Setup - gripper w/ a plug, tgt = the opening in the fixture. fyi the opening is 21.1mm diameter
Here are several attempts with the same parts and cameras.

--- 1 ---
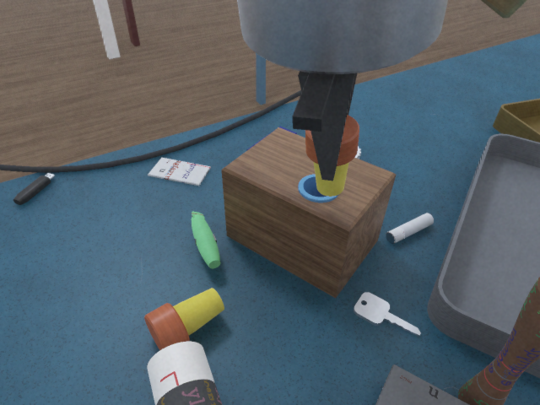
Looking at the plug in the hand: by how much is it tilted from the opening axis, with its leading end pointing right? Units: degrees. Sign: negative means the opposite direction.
4.7

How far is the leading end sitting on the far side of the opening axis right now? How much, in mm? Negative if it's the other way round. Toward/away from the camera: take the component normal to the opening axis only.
-14.8

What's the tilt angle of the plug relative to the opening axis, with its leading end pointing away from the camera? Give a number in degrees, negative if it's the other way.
6.6

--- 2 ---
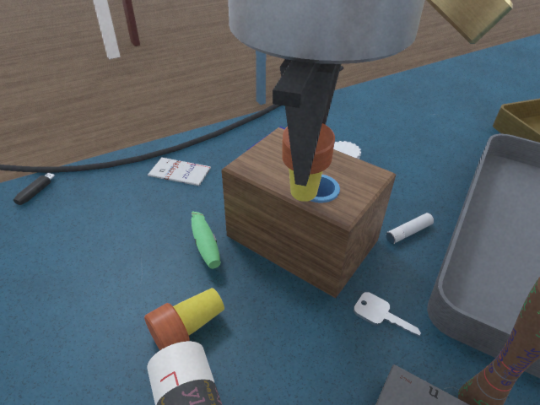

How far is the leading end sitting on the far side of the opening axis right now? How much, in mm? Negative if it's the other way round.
-14.5

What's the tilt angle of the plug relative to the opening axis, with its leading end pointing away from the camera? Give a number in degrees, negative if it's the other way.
7.6

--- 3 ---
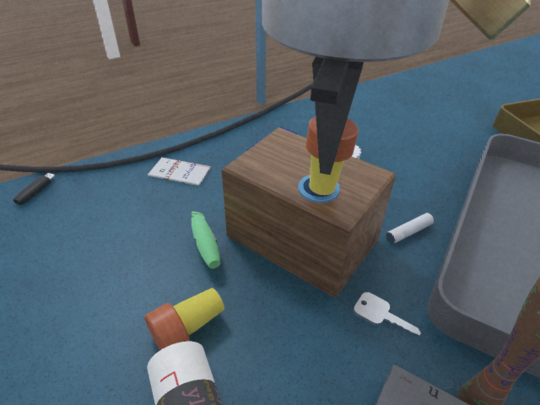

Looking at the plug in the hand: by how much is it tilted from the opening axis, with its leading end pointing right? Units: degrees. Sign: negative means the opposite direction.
-2.9

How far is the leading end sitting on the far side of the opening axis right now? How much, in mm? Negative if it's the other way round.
-4.9

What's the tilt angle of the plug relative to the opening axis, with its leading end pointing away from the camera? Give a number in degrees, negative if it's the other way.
-1.9

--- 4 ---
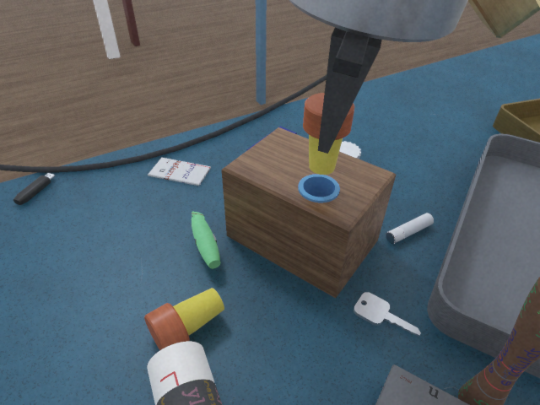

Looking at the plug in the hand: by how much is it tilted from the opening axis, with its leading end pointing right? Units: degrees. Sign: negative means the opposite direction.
0.0

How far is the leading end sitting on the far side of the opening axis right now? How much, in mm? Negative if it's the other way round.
3.8

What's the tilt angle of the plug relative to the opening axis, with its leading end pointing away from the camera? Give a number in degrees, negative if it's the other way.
-0.2

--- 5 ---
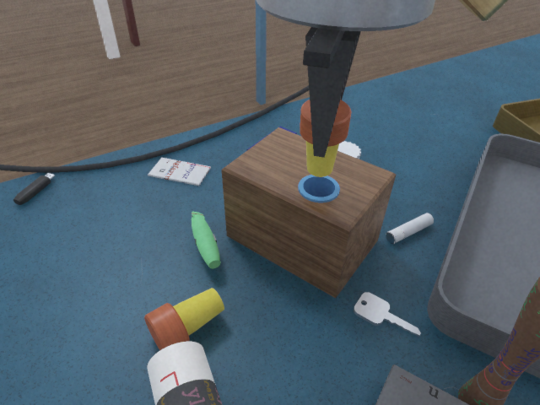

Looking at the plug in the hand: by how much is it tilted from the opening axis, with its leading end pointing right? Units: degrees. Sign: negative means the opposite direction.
0.4

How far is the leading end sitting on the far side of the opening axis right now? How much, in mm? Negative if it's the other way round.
4.0

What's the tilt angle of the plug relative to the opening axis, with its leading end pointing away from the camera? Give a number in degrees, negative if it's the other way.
5.3

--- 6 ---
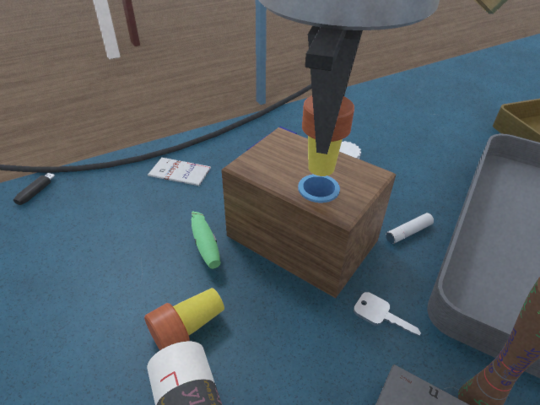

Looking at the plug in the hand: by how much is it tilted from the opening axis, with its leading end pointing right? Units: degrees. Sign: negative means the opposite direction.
0.0

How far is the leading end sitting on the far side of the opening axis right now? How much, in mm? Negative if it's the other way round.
0.0

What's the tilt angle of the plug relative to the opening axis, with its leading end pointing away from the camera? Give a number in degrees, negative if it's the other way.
0.0

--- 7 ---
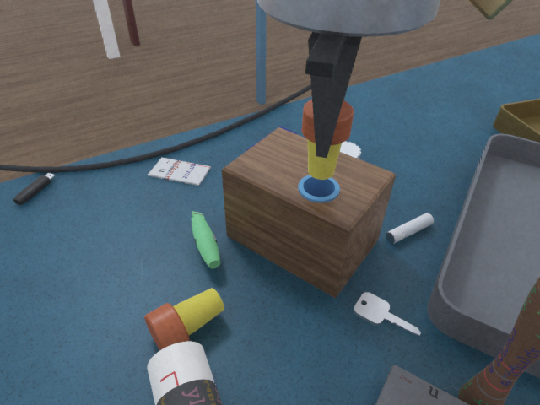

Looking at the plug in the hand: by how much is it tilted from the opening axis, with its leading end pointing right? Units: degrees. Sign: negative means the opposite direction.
0.0

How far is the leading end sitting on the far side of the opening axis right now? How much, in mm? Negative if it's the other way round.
-0.2

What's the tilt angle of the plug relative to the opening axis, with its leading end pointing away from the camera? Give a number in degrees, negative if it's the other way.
0.0

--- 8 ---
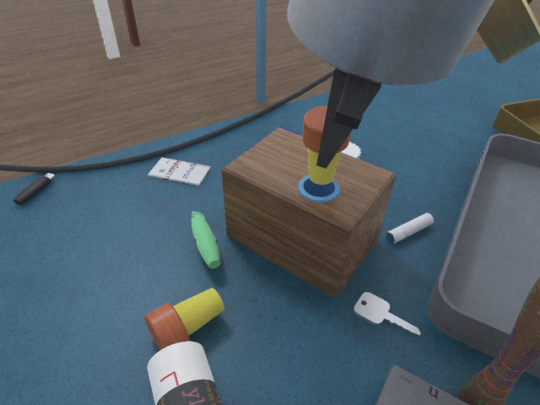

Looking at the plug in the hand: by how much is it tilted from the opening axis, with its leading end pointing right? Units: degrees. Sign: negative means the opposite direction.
0.2

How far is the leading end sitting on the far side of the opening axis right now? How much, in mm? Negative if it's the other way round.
6.3

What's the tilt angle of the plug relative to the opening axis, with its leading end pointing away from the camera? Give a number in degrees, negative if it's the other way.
3.0
